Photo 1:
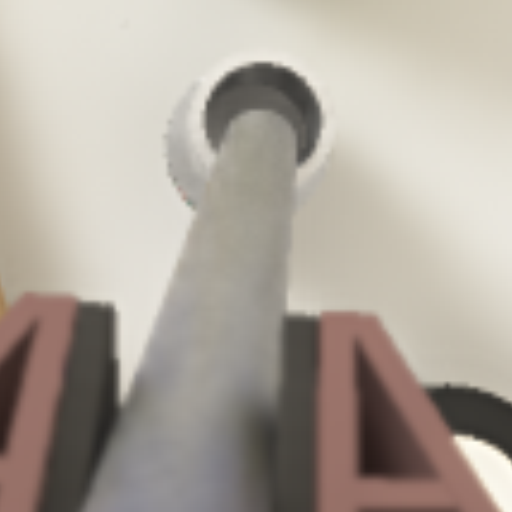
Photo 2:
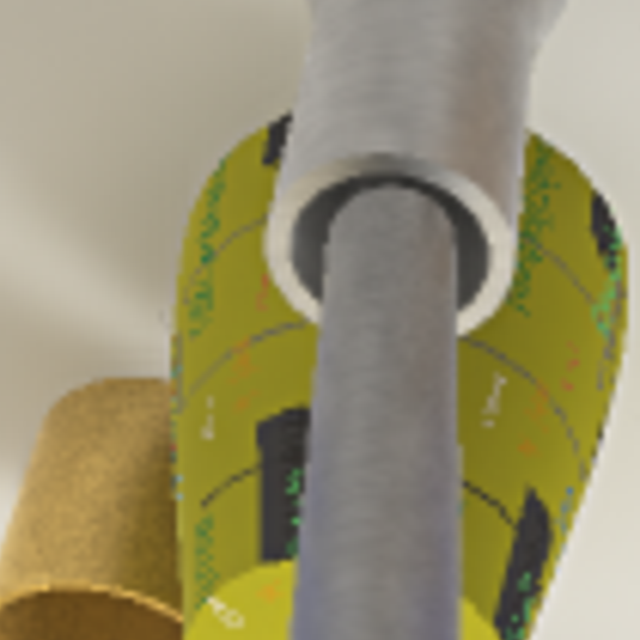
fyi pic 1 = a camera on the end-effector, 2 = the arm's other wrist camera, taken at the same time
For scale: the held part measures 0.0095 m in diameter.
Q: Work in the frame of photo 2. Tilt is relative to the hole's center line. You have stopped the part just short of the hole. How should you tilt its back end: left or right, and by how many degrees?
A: Left, 3°
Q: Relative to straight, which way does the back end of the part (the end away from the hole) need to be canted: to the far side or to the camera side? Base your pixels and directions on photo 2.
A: Far side
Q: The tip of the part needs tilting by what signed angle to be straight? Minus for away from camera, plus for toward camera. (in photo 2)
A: +12°
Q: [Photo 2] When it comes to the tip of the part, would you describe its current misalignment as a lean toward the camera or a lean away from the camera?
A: Away
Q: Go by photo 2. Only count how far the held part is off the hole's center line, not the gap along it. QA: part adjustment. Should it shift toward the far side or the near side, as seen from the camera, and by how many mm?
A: Far side, 3.5 mm
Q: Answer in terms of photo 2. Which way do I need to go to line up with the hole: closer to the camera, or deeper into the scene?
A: Deeper into the scene.
